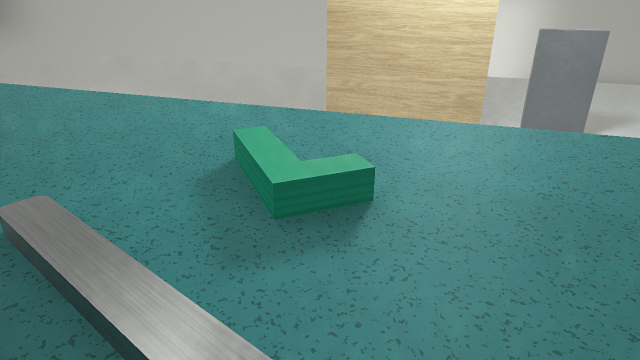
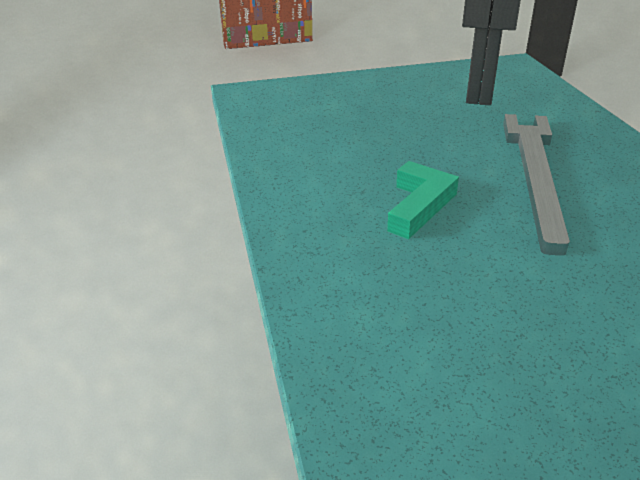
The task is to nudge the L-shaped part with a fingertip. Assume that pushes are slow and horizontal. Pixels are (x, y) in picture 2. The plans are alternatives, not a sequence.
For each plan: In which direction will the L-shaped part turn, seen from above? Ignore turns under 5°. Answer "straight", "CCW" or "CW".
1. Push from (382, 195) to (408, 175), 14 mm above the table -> CW
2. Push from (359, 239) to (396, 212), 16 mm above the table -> straight
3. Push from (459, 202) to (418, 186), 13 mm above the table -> CCW
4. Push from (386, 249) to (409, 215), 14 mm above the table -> straight
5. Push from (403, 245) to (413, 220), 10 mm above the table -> straight
